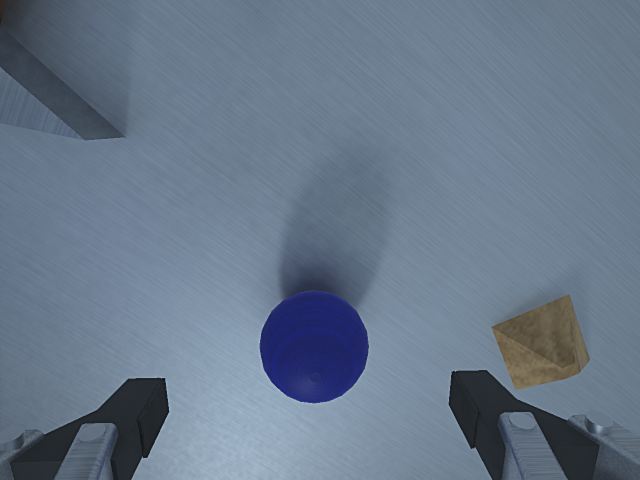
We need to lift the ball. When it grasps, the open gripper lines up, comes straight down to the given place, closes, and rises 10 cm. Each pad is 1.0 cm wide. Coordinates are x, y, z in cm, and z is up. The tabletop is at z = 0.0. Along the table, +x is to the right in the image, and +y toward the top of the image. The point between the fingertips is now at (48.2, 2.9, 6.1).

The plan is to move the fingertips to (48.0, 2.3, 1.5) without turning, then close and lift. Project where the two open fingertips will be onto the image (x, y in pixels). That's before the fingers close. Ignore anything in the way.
(204, 327) and (399, 323)

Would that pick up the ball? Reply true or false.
true
